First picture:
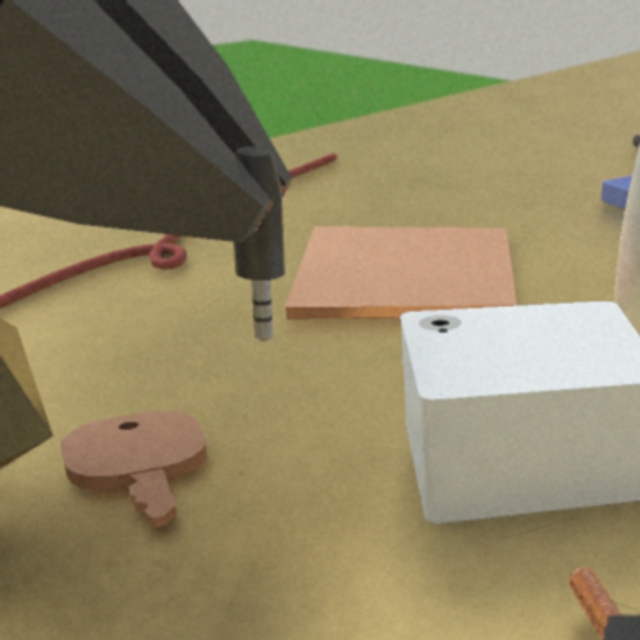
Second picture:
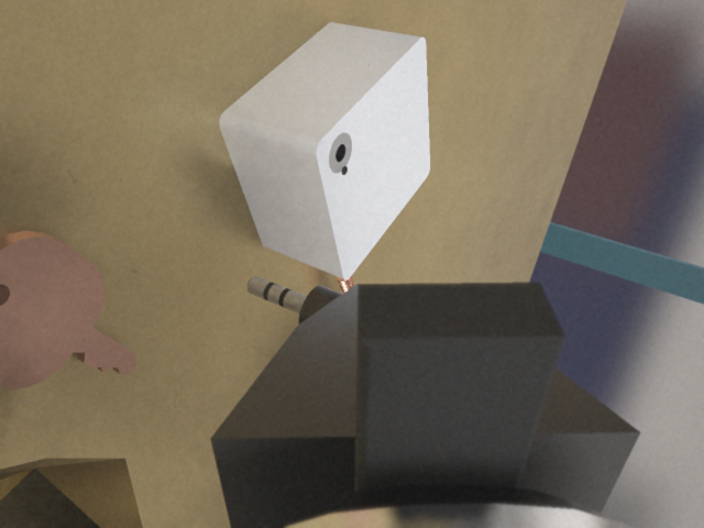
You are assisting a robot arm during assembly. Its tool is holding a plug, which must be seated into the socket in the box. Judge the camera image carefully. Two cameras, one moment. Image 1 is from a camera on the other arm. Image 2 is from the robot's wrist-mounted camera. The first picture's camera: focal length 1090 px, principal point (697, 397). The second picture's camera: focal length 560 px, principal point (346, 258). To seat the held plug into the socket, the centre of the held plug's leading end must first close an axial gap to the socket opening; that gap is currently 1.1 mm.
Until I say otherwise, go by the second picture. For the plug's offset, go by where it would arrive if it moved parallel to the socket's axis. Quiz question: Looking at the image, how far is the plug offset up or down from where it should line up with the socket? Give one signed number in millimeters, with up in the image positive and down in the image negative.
-31 mm
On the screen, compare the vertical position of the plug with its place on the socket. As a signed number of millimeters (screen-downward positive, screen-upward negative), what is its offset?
+31 mm
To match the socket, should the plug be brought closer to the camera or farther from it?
Farther
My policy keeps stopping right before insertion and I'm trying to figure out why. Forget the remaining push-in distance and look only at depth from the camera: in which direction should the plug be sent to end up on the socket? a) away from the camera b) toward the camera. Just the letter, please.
a
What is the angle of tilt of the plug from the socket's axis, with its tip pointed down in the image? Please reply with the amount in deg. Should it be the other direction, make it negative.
+1
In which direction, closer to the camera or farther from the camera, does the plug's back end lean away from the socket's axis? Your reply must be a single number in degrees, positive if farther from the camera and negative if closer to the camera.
+3
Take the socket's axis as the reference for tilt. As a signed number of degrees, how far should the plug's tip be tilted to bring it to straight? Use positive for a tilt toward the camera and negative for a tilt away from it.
-3°
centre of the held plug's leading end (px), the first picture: (264, 338)
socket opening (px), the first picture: (440, 323)
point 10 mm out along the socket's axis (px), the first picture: (438, 278)
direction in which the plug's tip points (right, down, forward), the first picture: [-0.13, 0.89, 0.44]
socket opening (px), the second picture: (340, 153)
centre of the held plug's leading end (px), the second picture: (251, 283)
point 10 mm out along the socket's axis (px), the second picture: (380, 164)
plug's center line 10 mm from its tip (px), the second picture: (294, 301)
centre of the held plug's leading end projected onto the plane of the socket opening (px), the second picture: (246, 281)
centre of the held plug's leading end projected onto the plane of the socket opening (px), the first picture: (264, 343)
